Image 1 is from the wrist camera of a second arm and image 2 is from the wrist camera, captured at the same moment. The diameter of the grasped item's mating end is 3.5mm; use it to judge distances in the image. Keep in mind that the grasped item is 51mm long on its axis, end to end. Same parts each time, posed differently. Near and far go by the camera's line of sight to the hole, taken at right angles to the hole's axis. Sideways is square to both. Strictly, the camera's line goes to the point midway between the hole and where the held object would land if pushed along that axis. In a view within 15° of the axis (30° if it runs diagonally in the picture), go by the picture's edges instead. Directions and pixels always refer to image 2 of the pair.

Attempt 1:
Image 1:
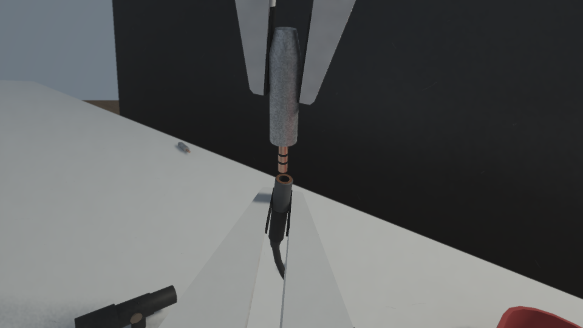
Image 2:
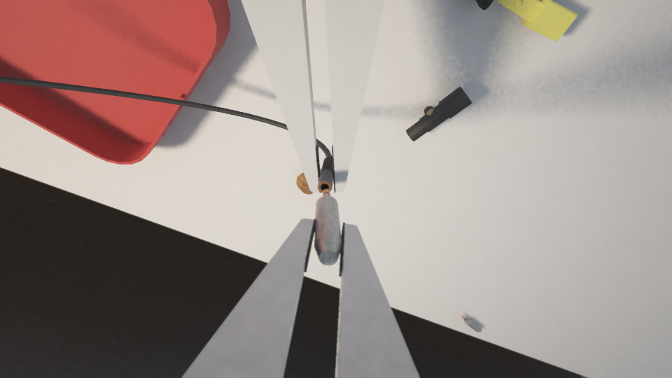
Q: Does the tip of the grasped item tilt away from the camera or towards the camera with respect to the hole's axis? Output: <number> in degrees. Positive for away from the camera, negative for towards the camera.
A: 2
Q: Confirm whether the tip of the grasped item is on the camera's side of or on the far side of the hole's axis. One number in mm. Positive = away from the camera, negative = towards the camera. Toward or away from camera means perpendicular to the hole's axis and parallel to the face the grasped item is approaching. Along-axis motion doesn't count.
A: 1
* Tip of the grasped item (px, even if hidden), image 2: [326, 191]
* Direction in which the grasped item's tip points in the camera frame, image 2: [-0.04, -0.43, 0.90]

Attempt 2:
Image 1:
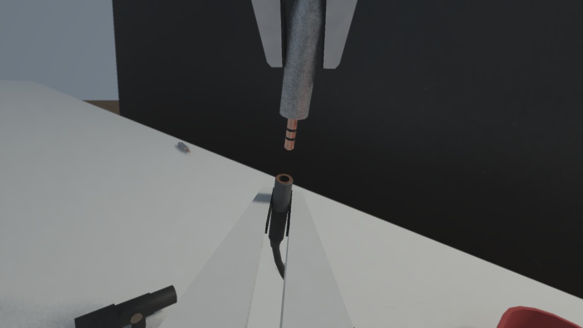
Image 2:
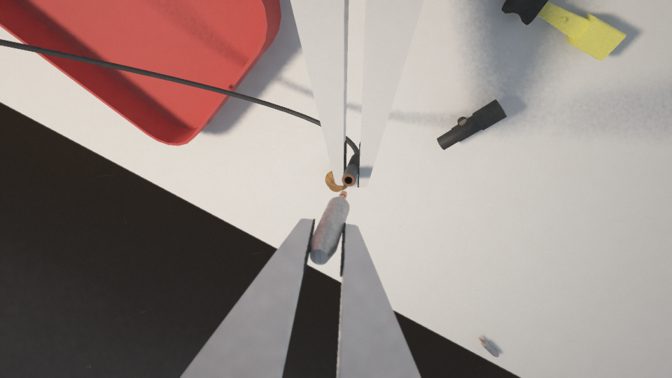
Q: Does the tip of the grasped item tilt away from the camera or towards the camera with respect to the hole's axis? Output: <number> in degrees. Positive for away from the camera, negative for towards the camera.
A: 0
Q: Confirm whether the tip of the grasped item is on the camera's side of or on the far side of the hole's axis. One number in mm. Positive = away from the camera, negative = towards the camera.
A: 1
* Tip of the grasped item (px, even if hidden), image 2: [343, 193]
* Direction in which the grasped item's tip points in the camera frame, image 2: [0.18, -0.40, 0.90]

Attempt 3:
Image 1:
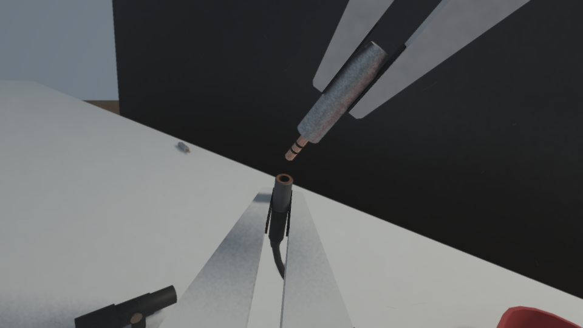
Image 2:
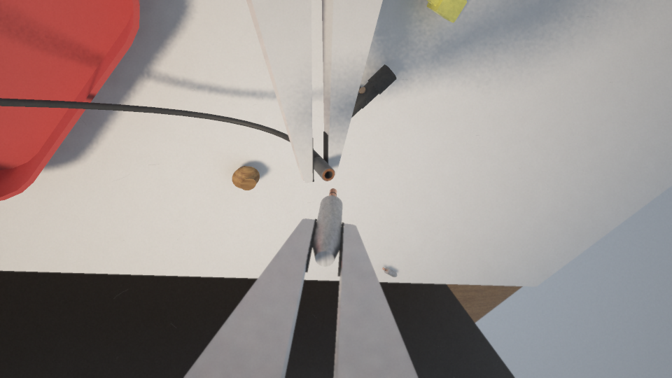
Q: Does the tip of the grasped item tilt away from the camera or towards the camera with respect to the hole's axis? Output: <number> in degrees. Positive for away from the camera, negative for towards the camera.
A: 19
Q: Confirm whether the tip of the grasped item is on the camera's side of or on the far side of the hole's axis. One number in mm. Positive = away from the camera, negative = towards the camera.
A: 4
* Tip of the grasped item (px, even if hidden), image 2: [333, 191]
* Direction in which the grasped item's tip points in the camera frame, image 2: [0.05, -0.44, 0.90]
